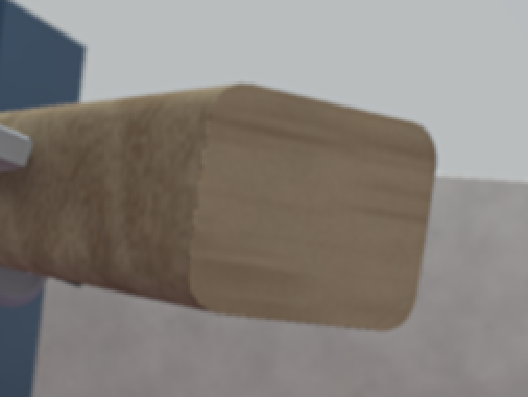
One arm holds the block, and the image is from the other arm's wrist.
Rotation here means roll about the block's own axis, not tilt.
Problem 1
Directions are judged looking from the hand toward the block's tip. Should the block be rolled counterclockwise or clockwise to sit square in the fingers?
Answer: Counterclockwise
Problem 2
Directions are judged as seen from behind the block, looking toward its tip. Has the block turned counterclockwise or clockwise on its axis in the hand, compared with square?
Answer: Clockwise
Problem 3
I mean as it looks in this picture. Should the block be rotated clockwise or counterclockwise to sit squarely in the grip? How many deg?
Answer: Clockwise, 12°
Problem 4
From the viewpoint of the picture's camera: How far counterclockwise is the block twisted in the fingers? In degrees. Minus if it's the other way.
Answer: 12
